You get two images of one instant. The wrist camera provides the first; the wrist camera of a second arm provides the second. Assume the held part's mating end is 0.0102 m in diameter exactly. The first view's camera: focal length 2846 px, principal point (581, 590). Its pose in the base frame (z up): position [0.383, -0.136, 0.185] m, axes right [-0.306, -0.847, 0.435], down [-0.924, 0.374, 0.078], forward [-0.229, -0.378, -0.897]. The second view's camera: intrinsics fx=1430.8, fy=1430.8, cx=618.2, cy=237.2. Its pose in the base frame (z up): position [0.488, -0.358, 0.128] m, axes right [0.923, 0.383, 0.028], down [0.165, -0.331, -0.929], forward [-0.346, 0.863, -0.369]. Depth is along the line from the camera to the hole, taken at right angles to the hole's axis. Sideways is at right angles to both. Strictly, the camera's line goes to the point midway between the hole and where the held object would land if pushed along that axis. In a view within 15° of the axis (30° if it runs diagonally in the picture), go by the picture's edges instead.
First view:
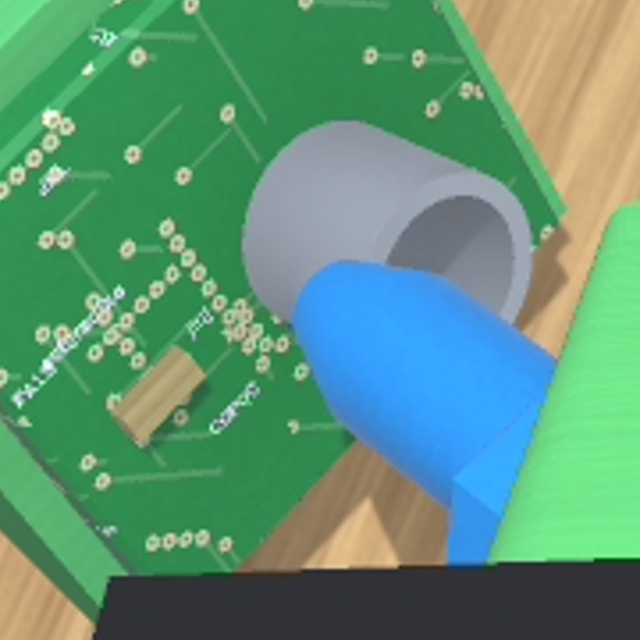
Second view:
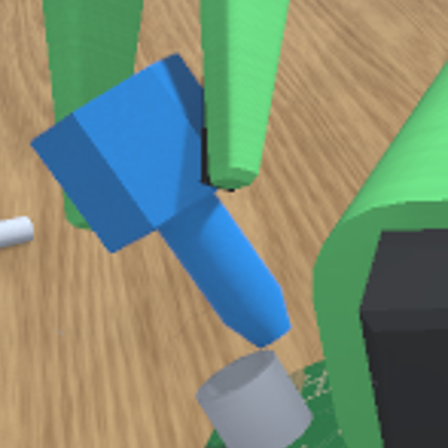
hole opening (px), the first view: (448, 280)
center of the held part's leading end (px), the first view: (333, 304)
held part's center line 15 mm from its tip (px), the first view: (494, 428)
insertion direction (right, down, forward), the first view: [-0.66, -0.37, 0.65]
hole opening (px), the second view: (235, 375)
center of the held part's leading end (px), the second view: (275, 337)
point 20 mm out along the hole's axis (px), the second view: (166, 264)
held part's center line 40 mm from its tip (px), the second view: (121, 120)
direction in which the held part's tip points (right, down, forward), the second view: [0.51, 0.82, 0.24]
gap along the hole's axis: 0.6 mm
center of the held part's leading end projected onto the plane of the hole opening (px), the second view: (277, 340)
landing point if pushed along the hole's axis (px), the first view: (327, 301)
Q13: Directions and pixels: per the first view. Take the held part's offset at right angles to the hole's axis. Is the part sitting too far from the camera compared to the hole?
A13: No
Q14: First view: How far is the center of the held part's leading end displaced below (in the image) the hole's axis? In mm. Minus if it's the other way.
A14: 4.2
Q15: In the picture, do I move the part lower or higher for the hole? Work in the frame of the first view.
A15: Move it higher in the picture.
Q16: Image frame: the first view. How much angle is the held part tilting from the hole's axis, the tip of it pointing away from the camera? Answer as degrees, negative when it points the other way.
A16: -3.6
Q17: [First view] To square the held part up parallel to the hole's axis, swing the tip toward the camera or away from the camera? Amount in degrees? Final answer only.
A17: away, 3.6°
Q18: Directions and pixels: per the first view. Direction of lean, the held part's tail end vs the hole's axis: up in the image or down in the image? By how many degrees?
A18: down, 8.0°
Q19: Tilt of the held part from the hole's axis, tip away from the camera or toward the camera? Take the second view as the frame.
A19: toward
